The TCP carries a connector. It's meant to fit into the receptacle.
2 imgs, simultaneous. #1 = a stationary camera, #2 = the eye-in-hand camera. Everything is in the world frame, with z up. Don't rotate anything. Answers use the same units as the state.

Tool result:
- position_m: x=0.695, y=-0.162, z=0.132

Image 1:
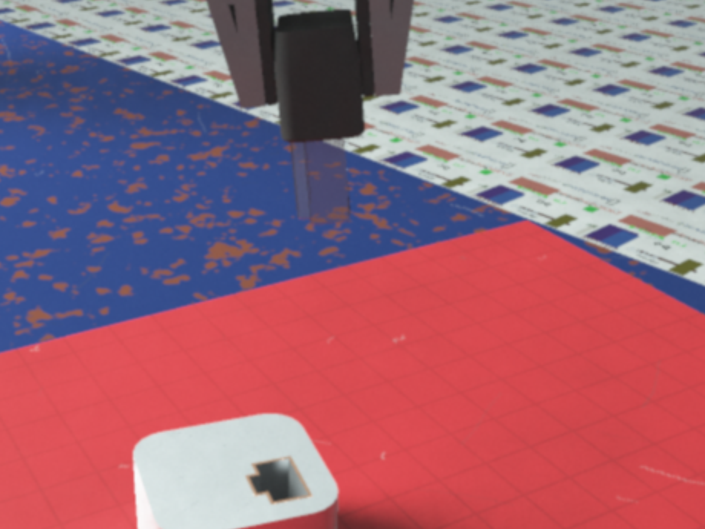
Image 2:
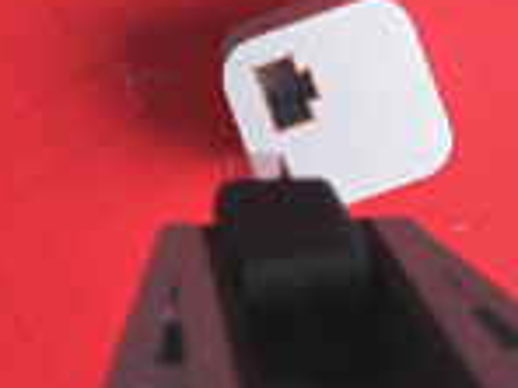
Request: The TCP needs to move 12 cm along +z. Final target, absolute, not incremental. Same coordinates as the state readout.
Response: x=0.695, y=-0.162, z=0.252
